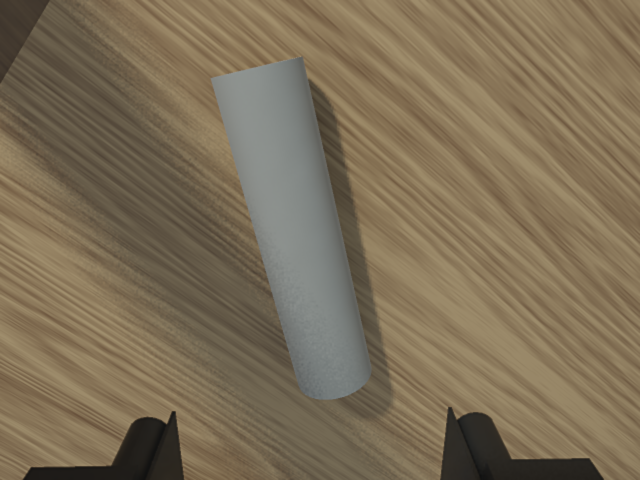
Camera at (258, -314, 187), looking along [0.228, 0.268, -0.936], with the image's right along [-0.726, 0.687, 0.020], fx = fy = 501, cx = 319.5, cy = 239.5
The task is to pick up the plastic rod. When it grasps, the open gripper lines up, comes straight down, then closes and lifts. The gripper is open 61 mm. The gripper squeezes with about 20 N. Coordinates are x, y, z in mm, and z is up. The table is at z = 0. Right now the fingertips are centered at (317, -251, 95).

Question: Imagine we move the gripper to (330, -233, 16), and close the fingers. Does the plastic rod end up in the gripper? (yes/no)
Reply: yes
